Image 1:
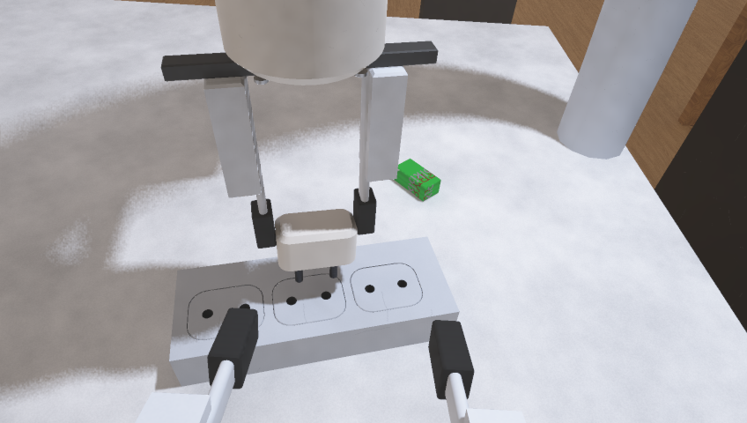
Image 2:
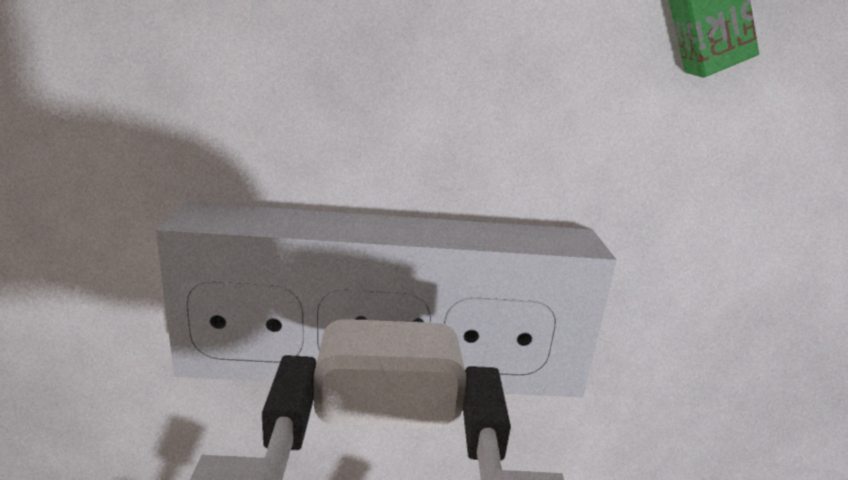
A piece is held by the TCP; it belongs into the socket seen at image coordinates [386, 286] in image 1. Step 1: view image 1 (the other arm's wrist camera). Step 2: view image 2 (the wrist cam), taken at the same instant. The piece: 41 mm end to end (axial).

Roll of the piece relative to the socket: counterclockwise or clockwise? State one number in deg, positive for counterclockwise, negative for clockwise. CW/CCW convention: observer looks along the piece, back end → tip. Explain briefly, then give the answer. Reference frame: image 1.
Across its tip, its midline runs from x=295, y=280 to x=337, y=275
Matched to the socket, that would run from x=295, y=280 to x=337, y=275
So it's rolled about 0°
=> 0
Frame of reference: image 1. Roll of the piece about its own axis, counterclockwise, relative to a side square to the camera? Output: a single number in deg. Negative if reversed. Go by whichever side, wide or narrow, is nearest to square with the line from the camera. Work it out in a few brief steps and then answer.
Across its tip, its midline runs from x=295, y=280 to x=337, y=275
Square to the camera, that would run from x=295, y=278 to x=337, y=277
So it's rolled about 8° counterclockwise
=> 8
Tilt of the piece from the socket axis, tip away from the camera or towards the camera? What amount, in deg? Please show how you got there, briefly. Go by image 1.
Tip at x=316, y=278
30 mm back along its center line: x=316, y=238
If it were straight, that would be at x=314, y=241
The difference has a component of 2.8 px away from the camera
At about 1.44 px/mm, that's 2.8 / 1.44 = 1.9 mm
Its back end leans asin(1.9 / 30) = 4° that way, so its tip points towards the camera
=> 4° towards
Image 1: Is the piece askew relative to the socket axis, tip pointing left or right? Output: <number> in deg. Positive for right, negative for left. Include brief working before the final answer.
Tip at x=316, y=278
30 mm back along its center line: x=316, y=238
If it were straight, that would be at x=314, y=241
The difference has a component of 1.1 px right
At about 1.96 px/mm, that's 1.1 / 1.96 = 0.6 mm
Its back end leans asin(0.6 / 30) = 1° that way, so its tip points left
=> -1
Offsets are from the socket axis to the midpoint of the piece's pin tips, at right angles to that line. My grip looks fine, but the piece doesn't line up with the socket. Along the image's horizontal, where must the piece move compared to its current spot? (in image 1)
To the right of it.
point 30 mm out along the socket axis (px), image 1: x=390, y=251
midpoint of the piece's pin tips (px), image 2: x=389, y=321
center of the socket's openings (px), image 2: x=497, y=337
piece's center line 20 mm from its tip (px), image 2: x=389, y=354
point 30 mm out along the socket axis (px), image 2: x=512, y=393
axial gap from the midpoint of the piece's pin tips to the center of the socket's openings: 6.4 mm
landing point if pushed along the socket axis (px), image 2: x=390, y=311
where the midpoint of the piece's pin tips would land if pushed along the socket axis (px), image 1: x=316, y=285
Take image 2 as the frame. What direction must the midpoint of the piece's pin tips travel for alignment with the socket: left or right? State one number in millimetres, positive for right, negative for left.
36.3
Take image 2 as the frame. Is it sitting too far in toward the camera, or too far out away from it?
Too far in toward the camera
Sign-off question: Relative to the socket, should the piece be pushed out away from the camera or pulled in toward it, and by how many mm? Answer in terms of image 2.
Out away from the camera, 14.9 mm
